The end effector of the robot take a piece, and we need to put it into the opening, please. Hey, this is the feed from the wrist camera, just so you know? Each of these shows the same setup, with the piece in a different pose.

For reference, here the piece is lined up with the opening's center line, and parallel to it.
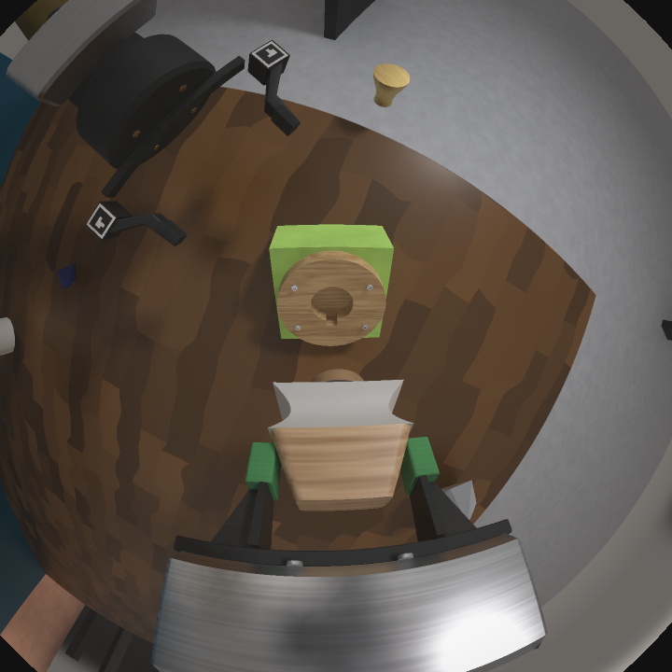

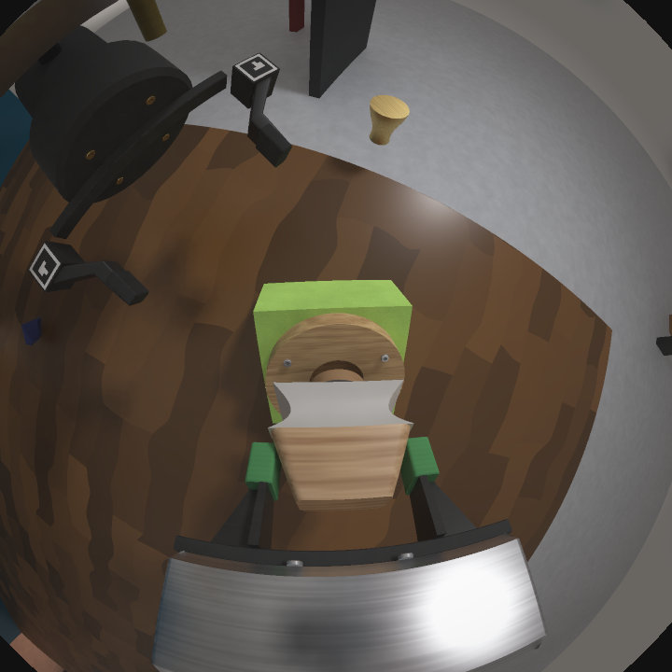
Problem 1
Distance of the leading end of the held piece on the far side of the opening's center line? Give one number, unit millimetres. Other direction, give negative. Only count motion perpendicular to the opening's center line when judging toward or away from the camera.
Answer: -2.3
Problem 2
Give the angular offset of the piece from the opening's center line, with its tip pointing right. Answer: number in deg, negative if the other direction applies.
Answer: 4.5
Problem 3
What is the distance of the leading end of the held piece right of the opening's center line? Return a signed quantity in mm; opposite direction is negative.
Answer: -0.2
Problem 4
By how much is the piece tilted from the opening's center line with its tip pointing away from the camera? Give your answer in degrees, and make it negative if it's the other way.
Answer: -12.7
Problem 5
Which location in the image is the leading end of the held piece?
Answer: [336, 386]
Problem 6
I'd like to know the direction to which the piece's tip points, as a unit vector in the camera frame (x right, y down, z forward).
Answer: [-0.03, -0.69, 0.72]

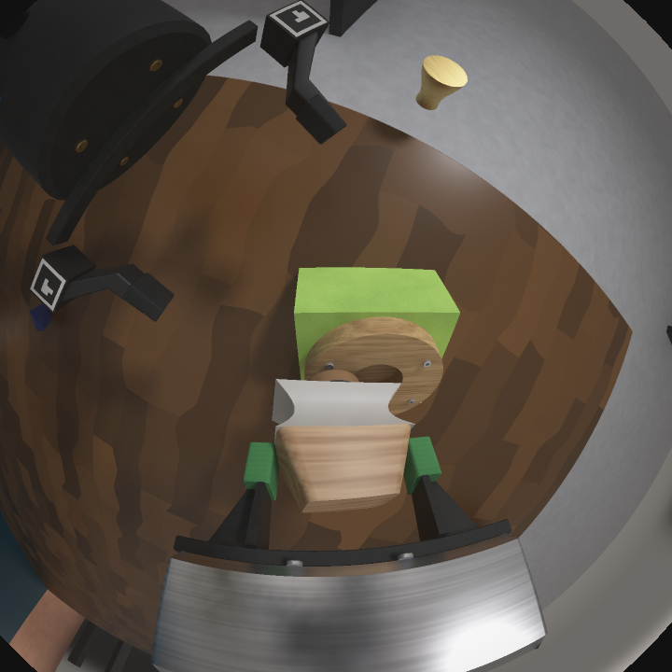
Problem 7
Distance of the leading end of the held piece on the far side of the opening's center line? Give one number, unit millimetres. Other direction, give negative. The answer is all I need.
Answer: -4.8
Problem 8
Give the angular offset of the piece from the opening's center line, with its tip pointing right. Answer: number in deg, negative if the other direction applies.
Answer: -5.0
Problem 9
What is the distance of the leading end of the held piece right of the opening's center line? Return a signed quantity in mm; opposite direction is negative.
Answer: -23.2
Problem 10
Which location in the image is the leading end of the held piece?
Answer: [331, 386]
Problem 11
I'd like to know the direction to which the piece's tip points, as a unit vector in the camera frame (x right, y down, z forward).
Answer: [-0.12, -0.68, 0.72]

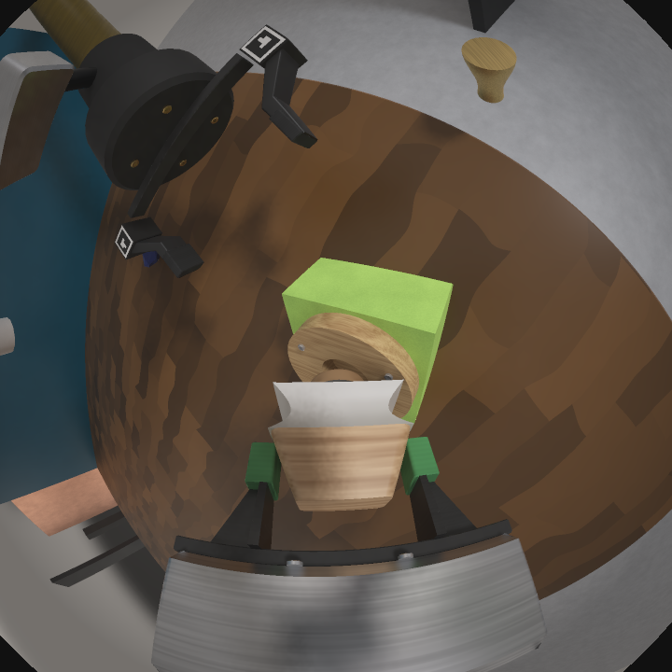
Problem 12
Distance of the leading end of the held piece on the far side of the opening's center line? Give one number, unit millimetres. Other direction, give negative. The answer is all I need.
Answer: -3.6
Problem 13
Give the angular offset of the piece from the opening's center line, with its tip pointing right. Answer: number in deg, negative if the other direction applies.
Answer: -28.5
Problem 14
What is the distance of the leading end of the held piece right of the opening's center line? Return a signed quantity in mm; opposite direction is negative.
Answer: -1.6
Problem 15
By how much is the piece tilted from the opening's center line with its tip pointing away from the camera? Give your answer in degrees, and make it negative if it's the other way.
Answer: 13.6
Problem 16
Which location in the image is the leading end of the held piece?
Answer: [336, 386]
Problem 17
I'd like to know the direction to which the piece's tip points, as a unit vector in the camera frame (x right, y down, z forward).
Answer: [-0.03, -0.69, 0.72]

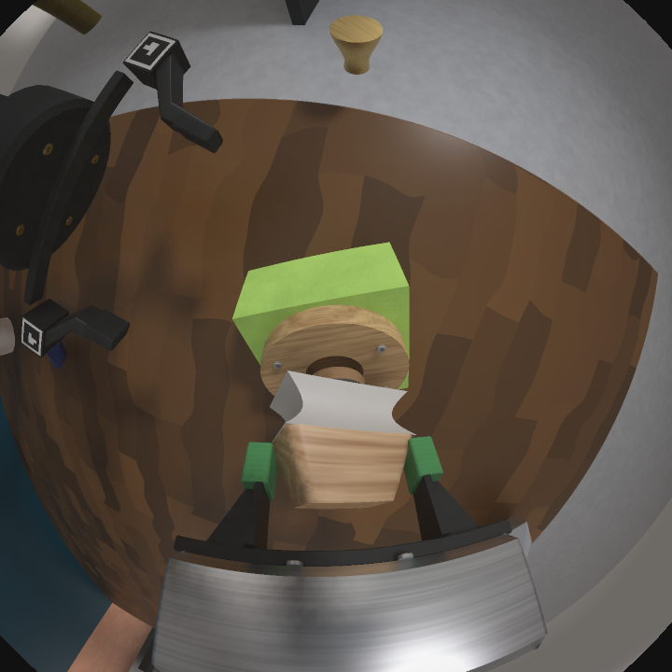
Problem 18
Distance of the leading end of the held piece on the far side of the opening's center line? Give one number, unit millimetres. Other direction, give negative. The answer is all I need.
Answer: 2.3
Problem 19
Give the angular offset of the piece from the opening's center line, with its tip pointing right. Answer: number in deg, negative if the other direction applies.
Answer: -0.3
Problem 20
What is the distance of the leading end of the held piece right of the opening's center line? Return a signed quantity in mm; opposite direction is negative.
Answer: 0.4
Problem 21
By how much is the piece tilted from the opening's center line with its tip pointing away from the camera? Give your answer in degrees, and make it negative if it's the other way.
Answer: -3.1
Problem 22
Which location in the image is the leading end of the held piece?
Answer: [335, 382]
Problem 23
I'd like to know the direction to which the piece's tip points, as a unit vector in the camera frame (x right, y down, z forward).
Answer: [-0.04, -0.76, 0.65]
